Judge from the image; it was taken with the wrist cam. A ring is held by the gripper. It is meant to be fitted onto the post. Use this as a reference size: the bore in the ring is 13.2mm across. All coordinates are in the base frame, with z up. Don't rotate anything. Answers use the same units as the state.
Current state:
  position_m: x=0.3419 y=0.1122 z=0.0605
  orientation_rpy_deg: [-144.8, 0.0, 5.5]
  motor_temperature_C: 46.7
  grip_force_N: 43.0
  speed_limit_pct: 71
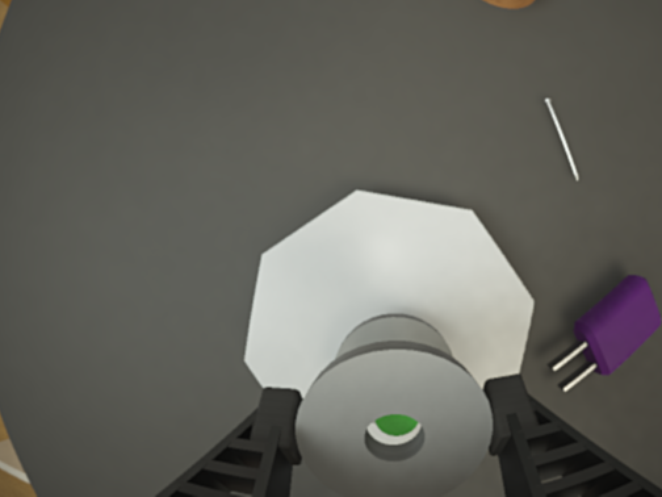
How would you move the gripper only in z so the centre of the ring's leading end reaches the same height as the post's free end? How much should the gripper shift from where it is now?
x=0.0000 y=0.0000 z=-0.0068
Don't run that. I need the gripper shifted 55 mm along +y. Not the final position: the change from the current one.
x=0.0000 y=0.0550 z=0.0000
